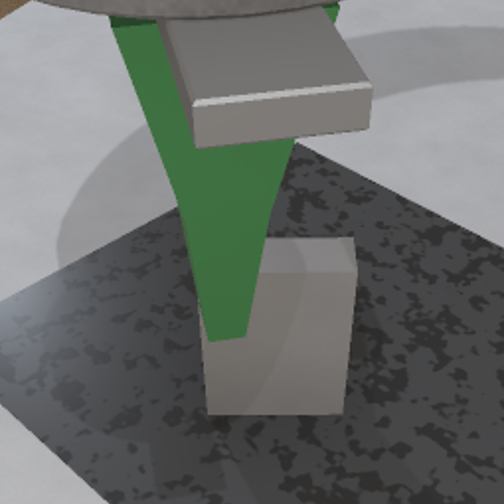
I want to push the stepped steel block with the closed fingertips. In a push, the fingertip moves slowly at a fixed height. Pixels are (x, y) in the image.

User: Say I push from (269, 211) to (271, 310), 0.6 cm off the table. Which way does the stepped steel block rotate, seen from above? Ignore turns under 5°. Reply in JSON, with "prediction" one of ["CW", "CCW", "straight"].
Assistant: {"prediction": "straight"}
